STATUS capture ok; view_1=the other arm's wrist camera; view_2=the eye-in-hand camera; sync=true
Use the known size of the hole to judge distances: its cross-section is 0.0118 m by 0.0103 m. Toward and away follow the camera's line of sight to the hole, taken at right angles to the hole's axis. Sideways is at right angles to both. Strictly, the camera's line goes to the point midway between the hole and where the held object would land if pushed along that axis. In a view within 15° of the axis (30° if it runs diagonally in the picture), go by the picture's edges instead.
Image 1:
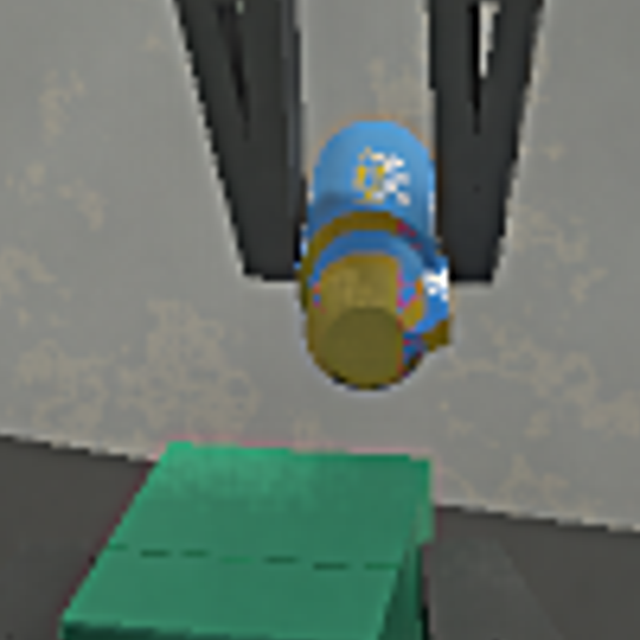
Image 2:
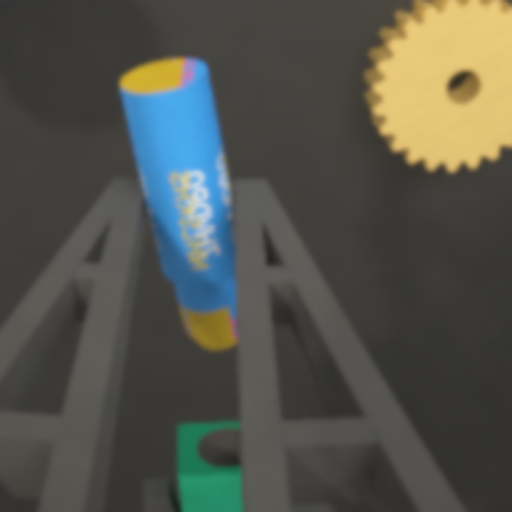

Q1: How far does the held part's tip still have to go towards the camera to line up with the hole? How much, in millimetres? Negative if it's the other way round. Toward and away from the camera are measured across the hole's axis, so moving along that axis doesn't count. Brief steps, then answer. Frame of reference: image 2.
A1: Image 2: tip at (220, 336), hole at (227, 447)
Image 1: tip at (366, 346), hole at (301, 546)
Let g be the gap along the axis, d the offset away from image 2's camera, and s the offset to the right in image 2
s ≈ 0.0 mm
In image 2 it looks 17.2 mm out along the axis: 0.72 g + 0.7 d = 17.2
In image 1 it looks 15.6 mm out along the axis: 0.48 g - 0.82 d + 0.31 s = 15.6
Solving: g = 27.0 mm, d = -3.2 mm
Final answer: -3.2
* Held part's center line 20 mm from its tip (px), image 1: (370, 262)
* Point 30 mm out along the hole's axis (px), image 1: (372, 372)
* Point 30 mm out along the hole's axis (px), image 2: (218, 309)
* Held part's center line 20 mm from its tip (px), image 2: (194, 225)
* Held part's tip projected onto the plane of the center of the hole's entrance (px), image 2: (227, 460)
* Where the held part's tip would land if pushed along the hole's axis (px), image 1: (300, 499)
